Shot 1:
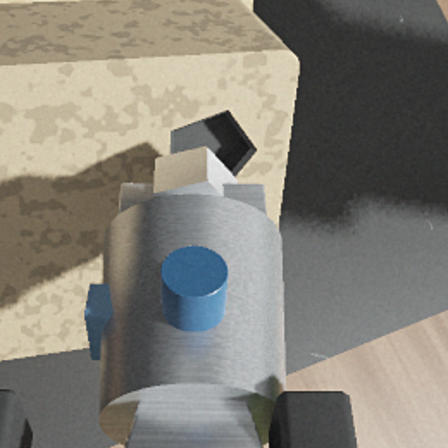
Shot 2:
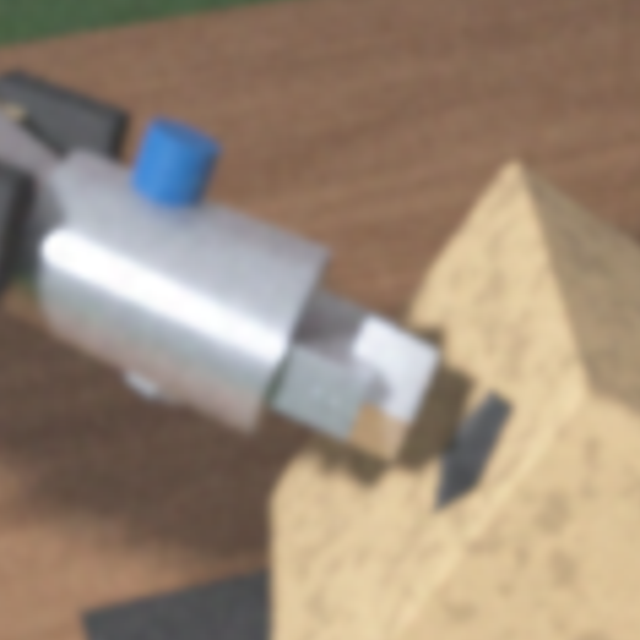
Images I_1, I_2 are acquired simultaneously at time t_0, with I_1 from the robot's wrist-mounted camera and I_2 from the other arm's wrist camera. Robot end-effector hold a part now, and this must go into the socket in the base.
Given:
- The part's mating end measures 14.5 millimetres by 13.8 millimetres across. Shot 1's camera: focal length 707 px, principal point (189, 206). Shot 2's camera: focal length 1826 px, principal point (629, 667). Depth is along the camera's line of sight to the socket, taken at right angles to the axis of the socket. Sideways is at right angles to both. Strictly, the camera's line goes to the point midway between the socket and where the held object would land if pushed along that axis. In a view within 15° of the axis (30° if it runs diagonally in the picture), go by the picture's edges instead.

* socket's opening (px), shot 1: (209, 154)
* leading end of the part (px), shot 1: (192, 176)
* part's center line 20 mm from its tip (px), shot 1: (192, 267)
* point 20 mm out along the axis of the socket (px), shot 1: (244, 216)
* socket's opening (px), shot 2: (470, 450)
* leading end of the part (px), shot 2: (418, 401)
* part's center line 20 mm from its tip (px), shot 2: (257, 327)
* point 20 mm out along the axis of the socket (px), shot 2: (323, 365)
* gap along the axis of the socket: 6.9 mm
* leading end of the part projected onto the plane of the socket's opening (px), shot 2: (466, 429)
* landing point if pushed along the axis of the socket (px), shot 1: (182, 156)
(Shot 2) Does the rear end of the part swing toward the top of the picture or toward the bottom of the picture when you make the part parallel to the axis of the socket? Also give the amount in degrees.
6° up
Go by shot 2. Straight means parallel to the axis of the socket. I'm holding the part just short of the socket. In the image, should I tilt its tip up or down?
Down
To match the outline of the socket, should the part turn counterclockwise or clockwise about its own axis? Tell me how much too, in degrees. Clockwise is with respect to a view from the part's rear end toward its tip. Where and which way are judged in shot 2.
3° clockwise
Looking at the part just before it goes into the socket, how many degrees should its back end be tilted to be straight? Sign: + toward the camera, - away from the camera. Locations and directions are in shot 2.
+17°
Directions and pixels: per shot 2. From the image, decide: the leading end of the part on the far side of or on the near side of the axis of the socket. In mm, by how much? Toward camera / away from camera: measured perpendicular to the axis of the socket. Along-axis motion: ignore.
4.7 mm to the far side
